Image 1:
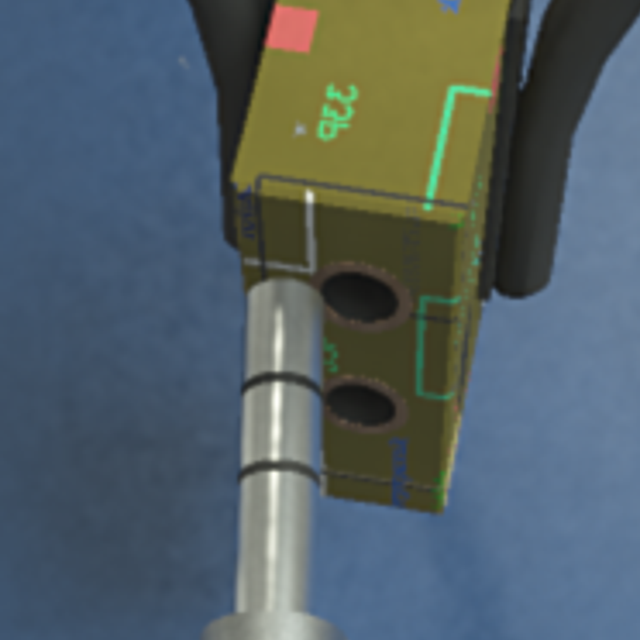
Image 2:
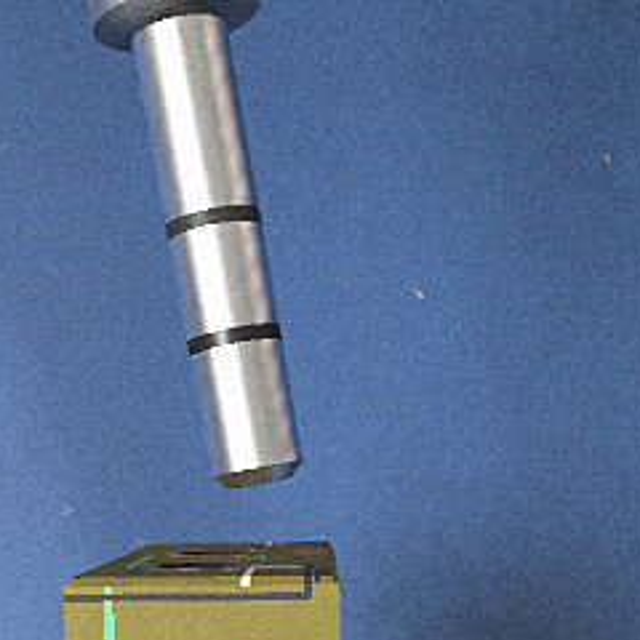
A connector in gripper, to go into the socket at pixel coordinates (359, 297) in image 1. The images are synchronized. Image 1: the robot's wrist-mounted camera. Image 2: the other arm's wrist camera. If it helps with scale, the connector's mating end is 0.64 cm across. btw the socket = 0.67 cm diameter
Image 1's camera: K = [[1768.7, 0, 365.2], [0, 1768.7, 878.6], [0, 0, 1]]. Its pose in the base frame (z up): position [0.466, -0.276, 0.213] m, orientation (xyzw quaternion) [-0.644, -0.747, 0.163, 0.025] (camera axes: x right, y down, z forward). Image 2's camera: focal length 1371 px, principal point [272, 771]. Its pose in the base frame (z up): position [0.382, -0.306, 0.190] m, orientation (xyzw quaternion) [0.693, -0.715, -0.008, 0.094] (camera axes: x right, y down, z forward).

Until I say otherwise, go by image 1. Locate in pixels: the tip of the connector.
[284, 294]

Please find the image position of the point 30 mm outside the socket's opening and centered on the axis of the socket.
[289, 613]

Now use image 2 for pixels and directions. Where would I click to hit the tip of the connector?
[260, 483]

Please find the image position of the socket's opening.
[201, 565]

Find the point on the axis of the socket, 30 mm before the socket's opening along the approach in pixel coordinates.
[191, 135]

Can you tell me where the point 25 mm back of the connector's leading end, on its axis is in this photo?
[191, 100]

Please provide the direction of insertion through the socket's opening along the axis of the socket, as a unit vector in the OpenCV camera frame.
[0.01, 0.98, 0.22]

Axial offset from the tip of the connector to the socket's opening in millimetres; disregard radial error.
6 mm

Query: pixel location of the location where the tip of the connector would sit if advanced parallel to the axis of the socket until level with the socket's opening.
[261, 572]

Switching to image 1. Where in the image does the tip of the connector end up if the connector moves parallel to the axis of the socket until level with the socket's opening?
[299, 231]

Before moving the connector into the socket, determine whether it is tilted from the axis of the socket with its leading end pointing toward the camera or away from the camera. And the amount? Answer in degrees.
0°

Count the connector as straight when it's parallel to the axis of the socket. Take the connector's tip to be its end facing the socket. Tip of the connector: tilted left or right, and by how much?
Left by 10°

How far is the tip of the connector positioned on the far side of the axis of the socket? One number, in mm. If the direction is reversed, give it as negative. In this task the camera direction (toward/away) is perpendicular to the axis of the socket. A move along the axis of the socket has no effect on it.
-6

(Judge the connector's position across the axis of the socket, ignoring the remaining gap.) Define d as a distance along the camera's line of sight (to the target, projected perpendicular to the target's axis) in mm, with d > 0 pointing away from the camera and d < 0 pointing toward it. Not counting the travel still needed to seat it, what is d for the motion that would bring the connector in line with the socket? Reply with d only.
6

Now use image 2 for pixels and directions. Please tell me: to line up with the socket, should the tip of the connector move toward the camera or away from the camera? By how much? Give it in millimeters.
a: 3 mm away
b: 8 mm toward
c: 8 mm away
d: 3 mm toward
c

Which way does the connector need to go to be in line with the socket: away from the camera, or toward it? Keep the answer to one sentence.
It needs to go away from the camera.
